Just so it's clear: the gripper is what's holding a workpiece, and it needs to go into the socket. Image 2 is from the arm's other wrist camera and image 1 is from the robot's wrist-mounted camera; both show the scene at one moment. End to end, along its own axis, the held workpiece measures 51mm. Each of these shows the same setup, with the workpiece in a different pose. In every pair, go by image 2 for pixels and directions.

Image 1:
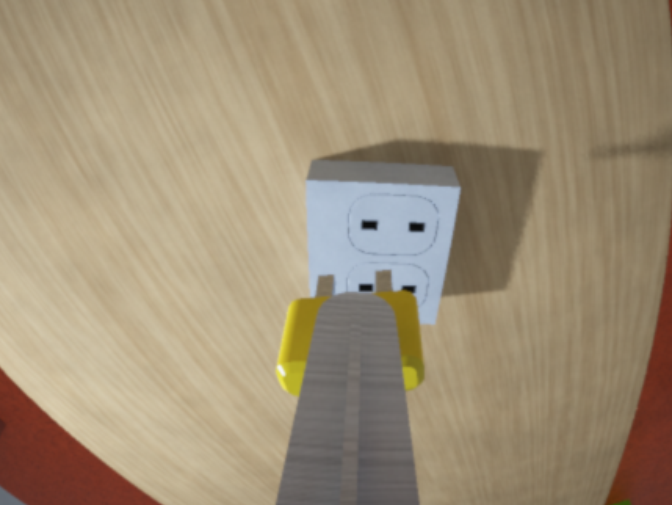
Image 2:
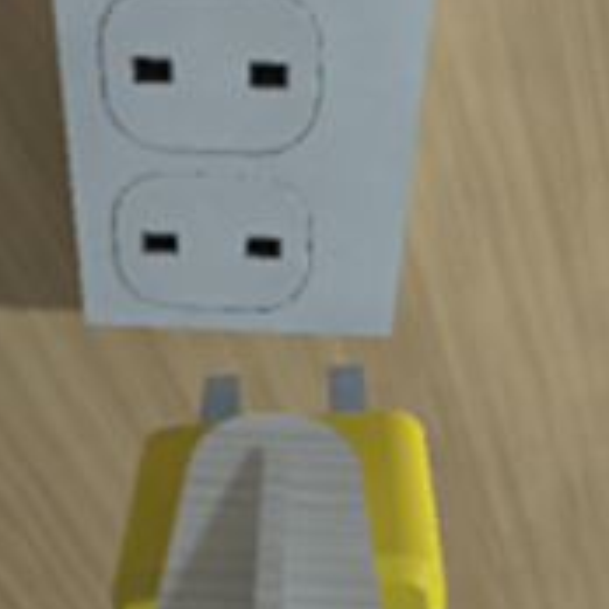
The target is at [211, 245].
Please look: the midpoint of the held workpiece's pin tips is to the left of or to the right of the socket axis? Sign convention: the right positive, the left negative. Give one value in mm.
16.5

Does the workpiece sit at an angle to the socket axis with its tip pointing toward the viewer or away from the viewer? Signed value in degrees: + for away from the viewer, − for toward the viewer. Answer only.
0

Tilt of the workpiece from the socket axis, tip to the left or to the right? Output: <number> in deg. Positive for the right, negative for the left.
0

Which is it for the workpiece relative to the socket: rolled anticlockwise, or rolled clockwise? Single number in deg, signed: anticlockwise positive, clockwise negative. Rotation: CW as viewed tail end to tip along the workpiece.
9
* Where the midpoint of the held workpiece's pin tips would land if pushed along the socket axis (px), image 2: [289, 257]

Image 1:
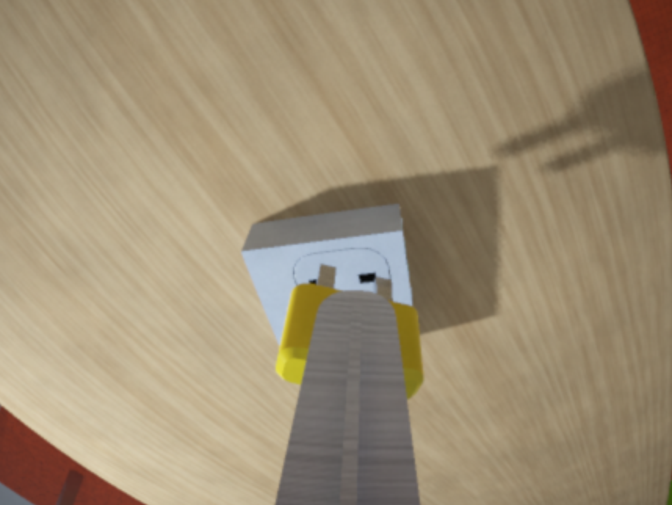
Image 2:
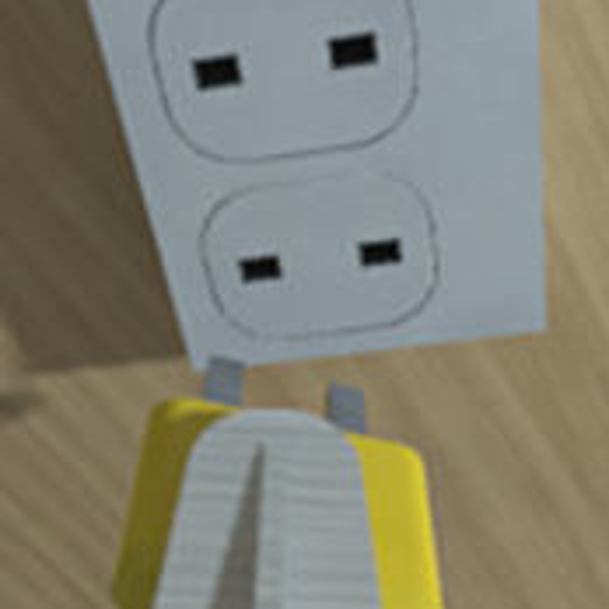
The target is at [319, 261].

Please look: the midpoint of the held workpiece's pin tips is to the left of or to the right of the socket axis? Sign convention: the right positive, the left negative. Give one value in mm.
-6.0

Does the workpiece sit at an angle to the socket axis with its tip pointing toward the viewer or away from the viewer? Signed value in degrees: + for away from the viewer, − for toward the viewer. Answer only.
0

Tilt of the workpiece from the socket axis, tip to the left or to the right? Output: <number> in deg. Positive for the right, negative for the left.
0

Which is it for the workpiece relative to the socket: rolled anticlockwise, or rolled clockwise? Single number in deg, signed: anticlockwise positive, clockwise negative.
-25
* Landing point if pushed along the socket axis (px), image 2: [286, 329]

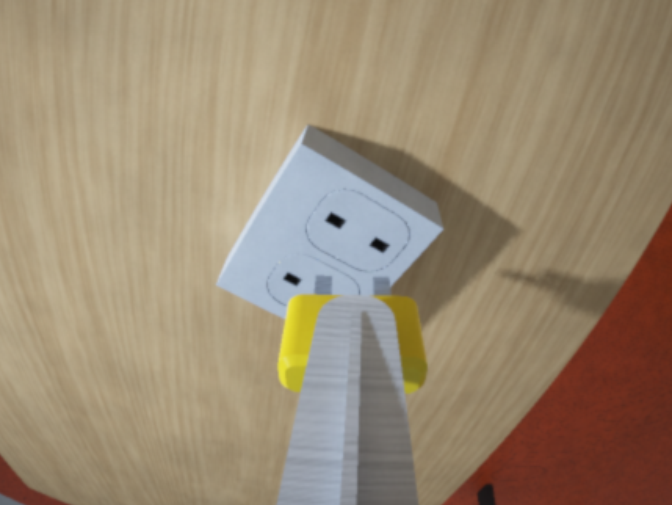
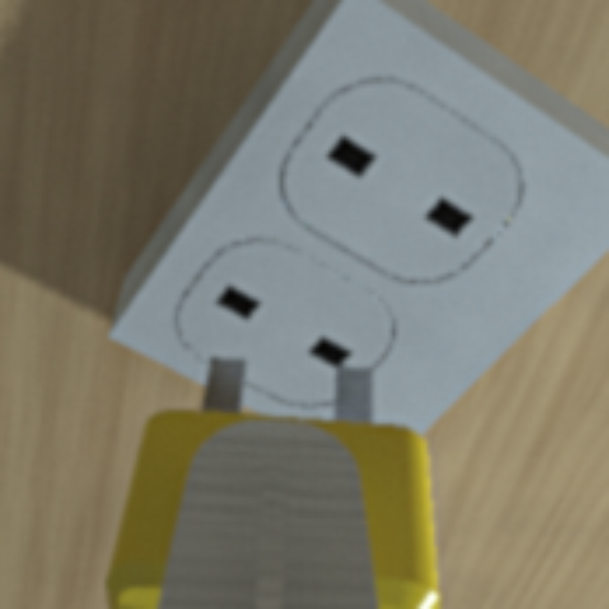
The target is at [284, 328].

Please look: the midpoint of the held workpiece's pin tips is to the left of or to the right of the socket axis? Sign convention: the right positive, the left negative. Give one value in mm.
1.4

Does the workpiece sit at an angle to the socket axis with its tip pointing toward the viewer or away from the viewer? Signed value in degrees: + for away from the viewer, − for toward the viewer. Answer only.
-3

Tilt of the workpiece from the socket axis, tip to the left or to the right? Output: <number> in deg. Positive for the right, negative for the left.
2

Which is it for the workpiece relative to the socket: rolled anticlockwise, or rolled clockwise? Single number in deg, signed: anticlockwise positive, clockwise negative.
31
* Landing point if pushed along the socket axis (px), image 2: [292, 299]

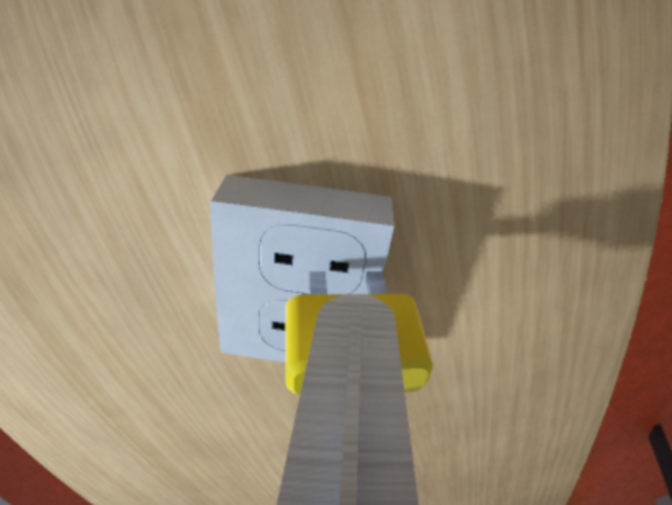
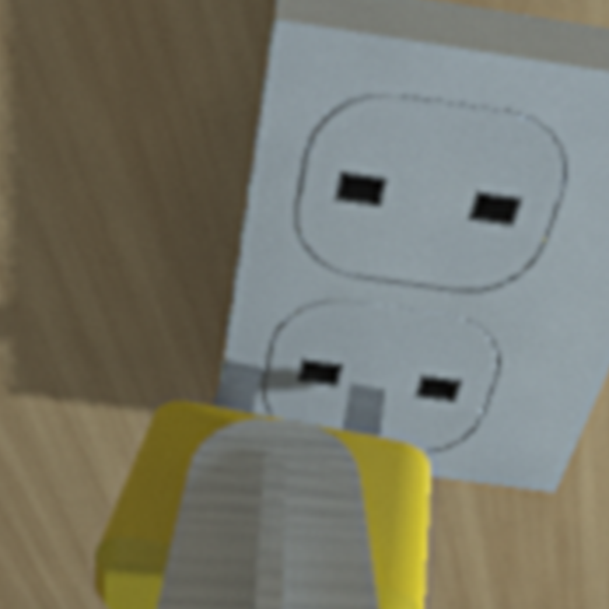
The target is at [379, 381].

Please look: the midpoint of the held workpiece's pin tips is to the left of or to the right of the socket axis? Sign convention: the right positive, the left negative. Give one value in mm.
-13.3

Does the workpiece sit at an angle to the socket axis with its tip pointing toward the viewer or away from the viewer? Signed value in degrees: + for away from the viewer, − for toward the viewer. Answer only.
2

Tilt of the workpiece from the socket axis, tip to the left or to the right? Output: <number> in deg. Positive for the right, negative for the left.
8

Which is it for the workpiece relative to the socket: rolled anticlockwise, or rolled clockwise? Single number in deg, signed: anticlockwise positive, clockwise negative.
3
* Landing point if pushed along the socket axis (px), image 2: [305, 368]

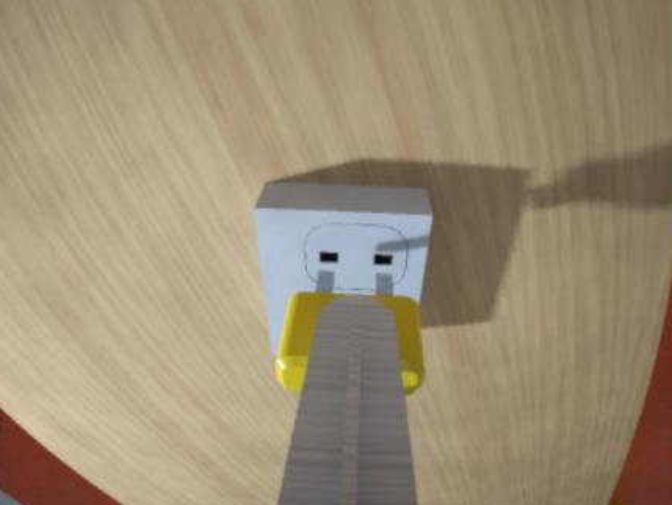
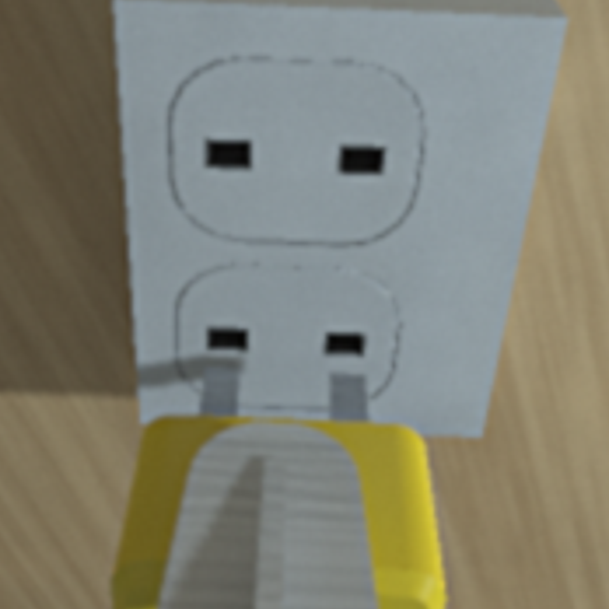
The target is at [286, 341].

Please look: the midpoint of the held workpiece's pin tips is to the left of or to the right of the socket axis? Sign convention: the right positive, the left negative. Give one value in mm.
0.0

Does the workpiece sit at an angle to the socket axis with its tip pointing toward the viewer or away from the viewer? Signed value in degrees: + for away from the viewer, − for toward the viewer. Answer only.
0

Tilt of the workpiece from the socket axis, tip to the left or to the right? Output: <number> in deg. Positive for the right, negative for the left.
0

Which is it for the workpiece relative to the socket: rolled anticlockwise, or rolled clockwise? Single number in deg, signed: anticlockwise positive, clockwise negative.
0
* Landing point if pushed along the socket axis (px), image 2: [286, 341]
